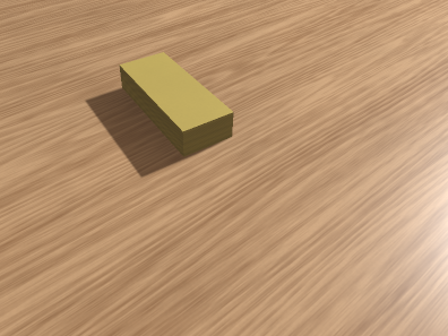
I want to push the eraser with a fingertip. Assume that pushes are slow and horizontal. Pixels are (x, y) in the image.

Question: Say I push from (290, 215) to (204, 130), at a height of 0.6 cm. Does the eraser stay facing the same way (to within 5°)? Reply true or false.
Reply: true
